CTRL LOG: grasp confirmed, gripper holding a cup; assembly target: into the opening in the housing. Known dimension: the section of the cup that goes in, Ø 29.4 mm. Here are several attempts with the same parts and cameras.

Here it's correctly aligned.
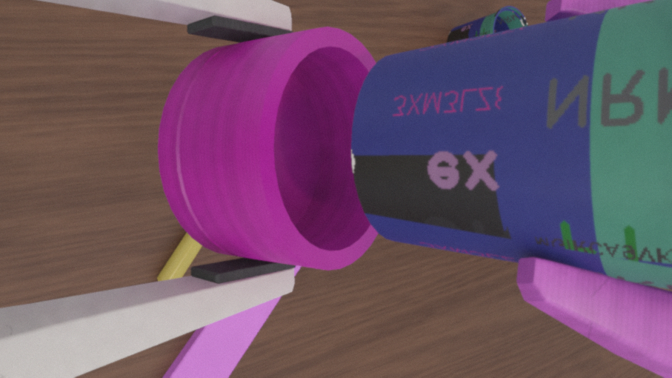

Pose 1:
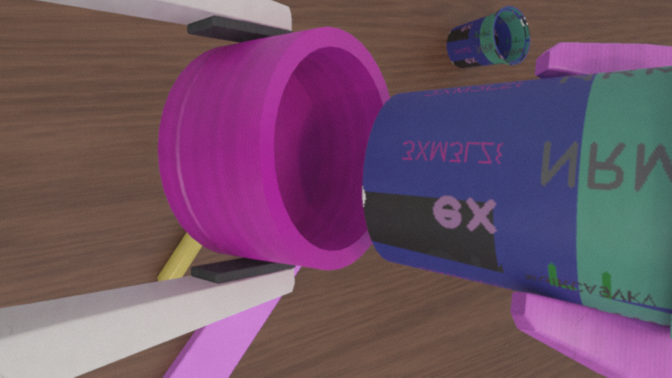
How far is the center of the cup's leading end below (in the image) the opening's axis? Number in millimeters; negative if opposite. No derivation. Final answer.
4.9

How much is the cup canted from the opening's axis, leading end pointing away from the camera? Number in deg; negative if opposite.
-3

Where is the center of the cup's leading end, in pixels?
(402, 177)

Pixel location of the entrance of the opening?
(339, 149)

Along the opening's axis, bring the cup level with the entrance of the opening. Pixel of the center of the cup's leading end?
(364, 176)

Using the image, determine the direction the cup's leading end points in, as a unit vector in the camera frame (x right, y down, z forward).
[-0.82, -0.05, 0.58]

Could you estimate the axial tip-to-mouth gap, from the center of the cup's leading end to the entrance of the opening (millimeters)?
7.8 mm

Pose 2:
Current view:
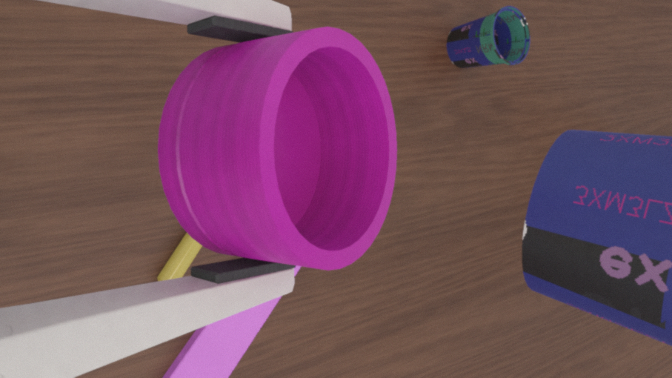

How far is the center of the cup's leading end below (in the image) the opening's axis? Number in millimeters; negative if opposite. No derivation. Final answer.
10.0

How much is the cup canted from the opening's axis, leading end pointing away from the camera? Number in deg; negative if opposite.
4

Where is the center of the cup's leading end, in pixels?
(556, 211)

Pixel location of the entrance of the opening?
(339, 149)

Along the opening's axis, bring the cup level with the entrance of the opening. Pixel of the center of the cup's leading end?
(411, 203)

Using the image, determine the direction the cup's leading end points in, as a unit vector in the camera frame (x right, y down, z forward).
[-0.72, -0.18, 0.67]

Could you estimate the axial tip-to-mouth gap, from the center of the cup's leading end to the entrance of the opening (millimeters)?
28.3 mm

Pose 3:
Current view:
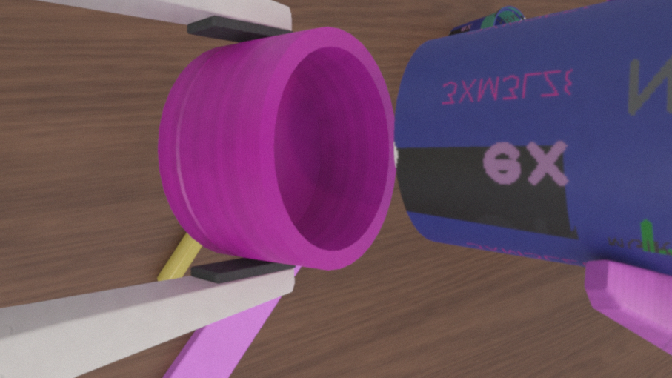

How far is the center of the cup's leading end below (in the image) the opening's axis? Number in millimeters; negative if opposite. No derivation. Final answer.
-0.9

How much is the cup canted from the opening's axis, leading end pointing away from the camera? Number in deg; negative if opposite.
0

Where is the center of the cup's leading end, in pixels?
(441, 141)

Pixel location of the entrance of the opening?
(339, 149)

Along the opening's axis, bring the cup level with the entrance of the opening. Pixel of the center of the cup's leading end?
(332, 143)

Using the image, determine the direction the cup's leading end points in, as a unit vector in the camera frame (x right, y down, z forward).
[-0.78, 0.00, 0.63]

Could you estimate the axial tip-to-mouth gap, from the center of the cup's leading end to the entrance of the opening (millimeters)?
19.4 mm

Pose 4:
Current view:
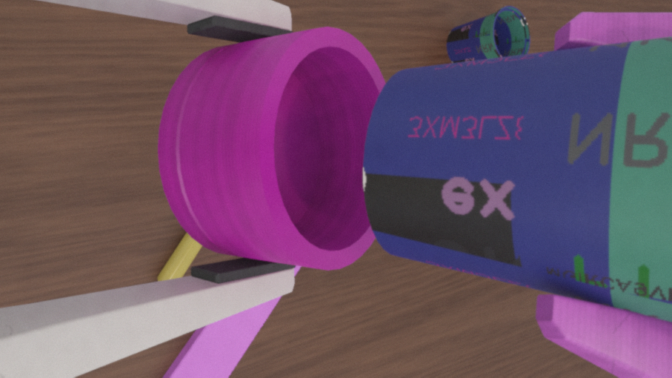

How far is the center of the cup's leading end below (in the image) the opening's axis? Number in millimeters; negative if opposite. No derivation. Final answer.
2.4

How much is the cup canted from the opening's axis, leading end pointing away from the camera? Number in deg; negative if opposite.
-2

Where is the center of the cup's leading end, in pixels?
(408, 163)

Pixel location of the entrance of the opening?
(339, 149)

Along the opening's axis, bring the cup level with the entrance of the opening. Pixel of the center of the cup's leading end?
(341, 162)

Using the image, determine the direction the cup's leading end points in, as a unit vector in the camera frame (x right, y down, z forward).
[-0.80, -0.06, 0.59]

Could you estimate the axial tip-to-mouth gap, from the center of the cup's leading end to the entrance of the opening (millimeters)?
12.7 mm

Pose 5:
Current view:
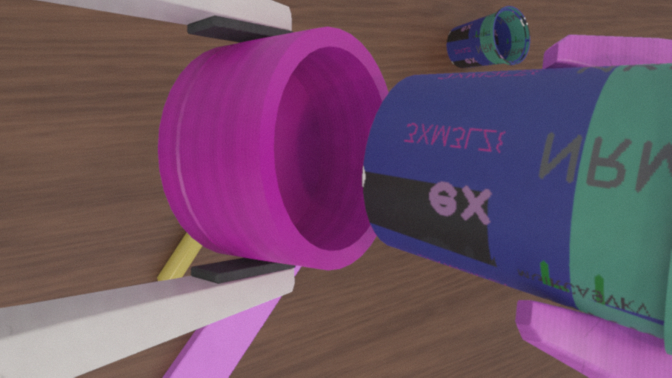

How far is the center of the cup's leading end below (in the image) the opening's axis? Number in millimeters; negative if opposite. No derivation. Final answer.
2.4

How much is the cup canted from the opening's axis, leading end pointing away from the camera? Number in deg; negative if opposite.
3

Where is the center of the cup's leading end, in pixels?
(412, 162)

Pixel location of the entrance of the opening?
(339, 149)

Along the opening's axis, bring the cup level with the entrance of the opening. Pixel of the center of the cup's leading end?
(360, 162)

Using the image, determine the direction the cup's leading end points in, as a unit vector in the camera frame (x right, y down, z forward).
[-0.75, -0.13, 0.65]

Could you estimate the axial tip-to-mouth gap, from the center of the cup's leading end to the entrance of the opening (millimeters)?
10.2 mm
